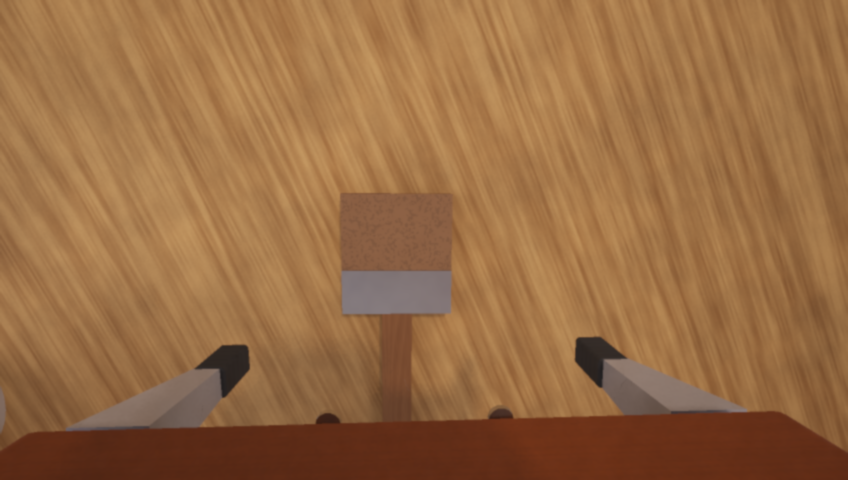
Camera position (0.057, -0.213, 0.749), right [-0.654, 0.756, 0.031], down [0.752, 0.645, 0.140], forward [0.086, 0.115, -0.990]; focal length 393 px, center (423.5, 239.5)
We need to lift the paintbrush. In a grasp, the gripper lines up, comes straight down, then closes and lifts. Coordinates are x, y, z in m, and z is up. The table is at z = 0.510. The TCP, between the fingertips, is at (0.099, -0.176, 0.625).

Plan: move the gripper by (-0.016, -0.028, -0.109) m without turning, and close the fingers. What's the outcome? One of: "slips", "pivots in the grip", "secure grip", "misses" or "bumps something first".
secure grip
